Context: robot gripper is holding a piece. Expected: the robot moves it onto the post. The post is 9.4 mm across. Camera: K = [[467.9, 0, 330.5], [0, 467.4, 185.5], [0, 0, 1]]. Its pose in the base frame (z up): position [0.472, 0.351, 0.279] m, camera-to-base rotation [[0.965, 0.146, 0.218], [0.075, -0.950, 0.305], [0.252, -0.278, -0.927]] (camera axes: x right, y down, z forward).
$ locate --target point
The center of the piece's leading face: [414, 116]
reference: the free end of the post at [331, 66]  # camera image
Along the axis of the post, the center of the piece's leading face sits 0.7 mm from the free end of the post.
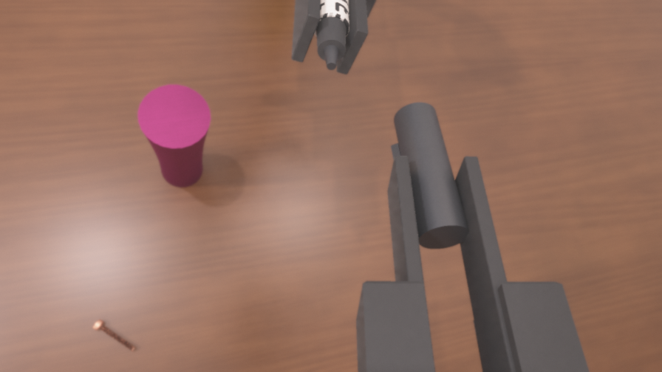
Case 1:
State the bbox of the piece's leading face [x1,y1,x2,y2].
[393, 101, 435, 130]

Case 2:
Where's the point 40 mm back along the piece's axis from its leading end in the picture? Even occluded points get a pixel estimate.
[439, 221]

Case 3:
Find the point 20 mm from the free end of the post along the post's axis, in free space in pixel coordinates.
[331, 116]

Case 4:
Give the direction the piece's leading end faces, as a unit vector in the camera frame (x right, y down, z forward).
[-0.08, -0.83, 0.56]

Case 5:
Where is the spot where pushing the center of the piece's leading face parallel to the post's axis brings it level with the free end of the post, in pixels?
[414, 115]

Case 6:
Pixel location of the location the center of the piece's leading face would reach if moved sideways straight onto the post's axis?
[331, 68]

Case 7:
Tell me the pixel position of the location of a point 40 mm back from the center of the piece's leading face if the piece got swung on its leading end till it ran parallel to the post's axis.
[429, 221]

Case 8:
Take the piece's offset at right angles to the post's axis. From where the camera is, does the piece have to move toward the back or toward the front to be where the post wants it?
front

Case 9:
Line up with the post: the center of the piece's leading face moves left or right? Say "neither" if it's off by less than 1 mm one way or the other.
Left

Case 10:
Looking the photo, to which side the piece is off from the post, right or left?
Right

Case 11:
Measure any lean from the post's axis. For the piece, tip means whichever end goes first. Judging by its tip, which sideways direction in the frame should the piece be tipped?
Right

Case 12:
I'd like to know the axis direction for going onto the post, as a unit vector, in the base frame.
[0.00, 0.95, -0.30]

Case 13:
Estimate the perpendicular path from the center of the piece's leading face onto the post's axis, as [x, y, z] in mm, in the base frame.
[-32.1, 3.8, 12.3]

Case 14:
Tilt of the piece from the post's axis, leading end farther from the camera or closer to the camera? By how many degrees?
Closer, 1°

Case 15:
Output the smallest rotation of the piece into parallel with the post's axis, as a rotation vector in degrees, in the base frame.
[0, -1, -4]

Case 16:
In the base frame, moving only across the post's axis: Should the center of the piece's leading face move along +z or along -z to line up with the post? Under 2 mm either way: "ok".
+z

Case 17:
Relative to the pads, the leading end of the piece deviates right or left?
Left

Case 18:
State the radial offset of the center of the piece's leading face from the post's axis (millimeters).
35 mm
